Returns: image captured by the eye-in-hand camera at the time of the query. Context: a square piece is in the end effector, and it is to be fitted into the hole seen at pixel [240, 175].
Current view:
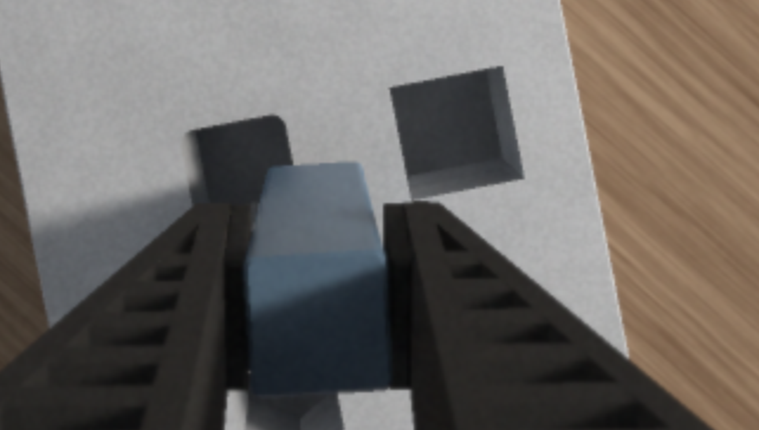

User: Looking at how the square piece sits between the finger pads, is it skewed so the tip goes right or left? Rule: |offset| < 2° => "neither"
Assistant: neither

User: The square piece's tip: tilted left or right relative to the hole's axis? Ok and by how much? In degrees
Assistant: 0°

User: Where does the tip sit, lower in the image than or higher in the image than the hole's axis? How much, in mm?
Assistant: lower, 4.3 mm

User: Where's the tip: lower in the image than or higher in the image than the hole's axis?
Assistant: lower

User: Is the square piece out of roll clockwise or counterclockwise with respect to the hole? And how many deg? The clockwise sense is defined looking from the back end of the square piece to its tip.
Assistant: clockwise, 7°

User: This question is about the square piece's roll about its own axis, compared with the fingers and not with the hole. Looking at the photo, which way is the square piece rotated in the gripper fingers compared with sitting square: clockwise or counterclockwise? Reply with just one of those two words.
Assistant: counterclockwise

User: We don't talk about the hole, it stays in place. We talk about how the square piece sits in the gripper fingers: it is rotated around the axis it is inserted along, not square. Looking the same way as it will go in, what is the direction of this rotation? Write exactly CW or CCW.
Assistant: CCW

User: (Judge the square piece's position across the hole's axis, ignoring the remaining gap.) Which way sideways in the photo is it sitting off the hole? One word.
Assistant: right

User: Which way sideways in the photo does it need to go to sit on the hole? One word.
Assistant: left

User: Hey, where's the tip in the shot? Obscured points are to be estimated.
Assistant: (317, 211)

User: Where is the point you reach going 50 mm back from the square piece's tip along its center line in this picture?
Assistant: (318, 292)

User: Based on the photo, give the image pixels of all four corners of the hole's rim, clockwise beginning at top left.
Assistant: (178, 132), (283, 112), (303, 217), (198, 237)

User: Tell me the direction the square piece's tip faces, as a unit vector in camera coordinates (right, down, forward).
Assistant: [0.00, -0.01, 1.00]

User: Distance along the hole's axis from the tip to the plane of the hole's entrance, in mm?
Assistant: Hard to tell when looking along the axis: about 0 to 20 mm. A side view would settle it.

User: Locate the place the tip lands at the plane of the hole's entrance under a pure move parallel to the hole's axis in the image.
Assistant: (317, 206)

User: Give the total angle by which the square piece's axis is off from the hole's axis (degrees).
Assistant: 0°
